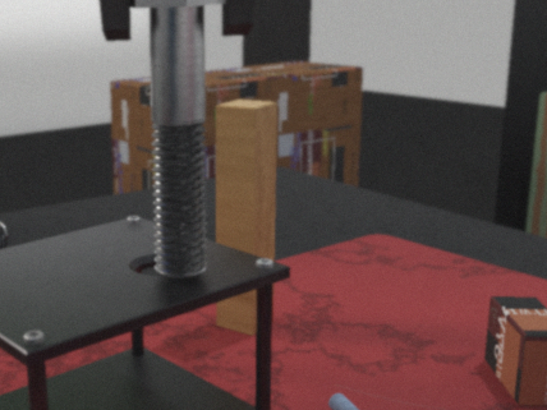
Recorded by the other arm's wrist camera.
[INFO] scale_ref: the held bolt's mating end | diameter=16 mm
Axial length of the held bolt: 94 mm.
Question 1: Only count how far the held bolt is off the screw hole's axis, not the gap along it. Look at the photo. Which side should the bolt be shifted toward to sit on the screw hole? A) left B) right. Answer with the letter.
A
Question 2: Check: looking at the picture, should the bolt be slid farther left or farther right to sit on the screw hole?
Farther left
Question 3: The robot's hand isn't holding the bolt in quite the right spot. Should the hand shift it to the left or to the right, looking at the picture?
It should shift it to the left.
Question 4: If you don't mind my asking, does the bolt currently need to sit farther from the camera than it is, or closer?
farther
